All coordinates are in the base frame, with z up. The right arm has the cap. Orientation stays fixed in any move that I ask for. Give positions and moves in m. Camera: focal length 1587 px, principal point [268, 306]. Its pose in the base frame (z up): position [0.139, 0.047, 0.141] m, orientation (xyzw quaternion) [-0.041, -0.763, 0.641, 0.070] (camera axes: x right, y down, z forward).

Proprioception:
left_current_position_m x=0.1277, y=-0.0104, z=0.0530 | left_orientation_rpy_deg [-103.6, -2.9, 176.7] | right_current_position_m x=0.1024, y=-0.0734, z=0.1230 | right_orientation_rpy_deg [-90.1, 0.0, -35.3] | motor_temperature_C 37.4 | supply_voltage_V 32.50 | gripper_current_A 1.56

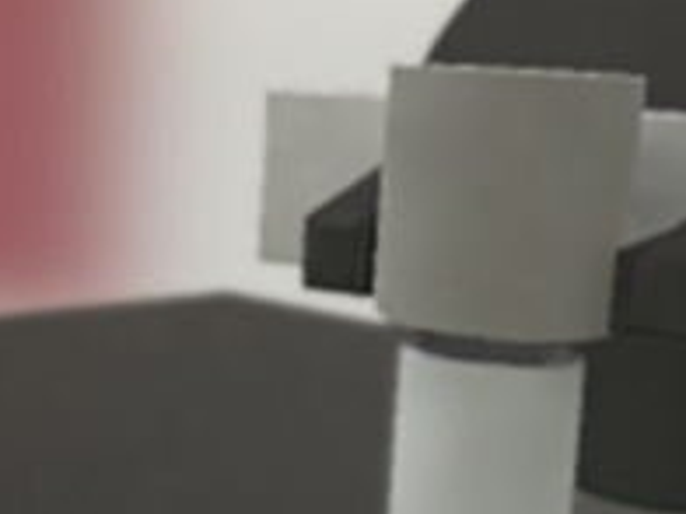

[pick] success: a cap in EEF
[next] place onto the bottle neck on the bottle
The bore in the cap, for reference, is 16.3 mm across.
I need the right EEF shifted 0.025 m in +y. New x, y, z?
x=0.1024, y=-0.0484, z=0.1230
